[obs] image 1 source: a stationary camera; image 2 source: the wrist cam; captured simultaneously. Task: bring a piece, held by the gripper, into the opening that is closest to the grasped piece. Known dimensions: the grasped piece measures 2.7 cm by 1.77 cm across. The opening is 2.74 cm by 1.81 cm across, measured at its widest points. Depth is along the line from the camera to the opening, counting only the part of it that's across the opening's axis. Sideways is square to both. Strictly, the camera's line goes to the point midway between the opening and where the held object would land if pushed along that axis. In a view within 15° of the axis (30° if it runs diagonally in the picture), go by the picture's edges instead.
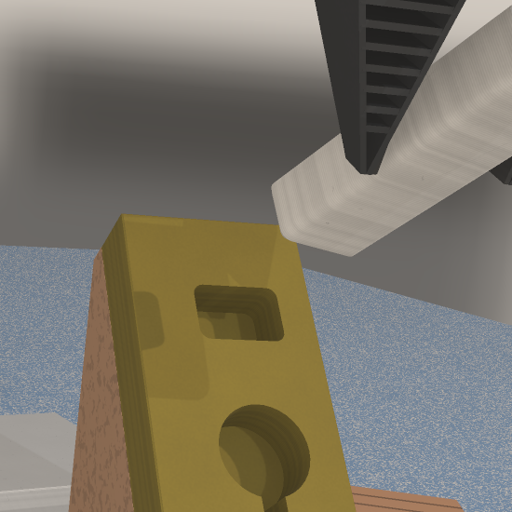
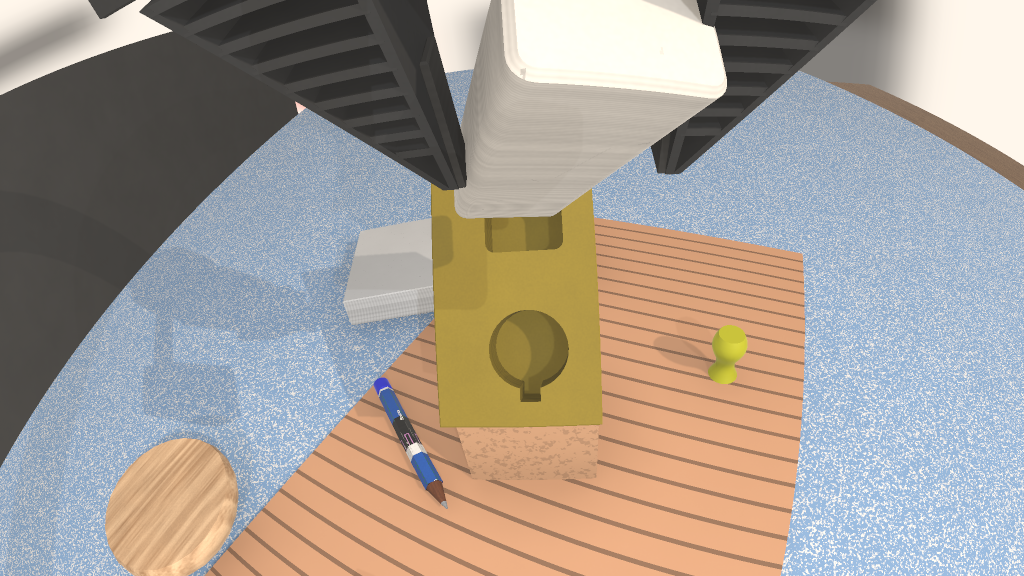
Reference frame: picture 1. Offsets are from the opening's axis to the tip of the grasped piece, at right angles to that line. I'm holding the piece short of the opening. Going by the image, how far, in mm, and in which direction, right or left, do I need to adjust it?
2 mm, right
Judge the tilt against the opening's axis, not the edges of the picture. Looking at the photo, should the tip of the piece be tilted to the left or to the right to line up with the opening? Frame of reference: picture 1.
To the right.
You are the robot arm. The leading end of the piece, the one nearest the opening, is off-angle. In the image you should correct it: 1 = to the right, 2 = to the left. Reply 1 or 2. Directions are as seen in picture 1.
1
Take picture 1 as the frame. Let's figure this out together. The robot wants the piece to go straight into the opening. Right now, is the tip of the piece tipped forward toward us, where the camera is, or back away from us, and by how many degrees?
Forward toward us, 12 degrees.
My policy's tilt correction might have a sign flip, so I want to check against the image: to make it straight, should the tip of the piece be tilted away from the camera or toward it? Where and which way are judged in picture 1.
The tip should be tilted away from the camera.
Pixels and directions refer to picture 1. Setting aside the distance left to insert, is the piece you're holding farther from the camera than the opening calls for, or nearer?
Farther
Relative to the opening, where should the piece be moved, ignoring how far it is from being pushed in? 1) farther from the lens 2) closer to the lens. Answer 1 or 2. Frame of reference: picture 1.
2
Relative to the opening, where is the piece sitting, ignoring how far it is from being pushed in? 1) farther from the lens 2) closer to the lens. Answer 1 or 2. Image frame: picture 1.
1
